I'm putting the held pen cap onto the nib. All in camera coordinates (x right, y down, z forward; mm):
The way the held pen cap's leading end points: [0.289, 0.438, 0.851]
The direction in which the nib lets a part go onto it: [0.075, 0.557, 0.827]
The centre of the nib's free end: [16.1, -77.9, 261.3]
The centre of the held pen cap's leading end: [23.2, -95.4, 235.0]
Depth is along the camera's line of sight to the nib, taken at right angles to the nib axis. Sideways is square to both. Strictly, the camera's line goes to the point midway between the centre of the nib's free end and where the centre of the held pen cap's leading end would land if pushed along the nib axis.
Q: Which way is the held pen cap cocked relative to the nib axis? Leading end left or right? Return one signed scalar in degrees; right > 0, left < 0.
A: +12
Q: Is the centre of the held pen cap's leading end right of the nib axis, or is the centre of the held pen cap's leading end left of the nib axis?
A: right
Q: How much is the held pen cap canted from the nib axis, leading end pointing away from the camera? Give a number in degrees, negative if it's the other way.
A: +7
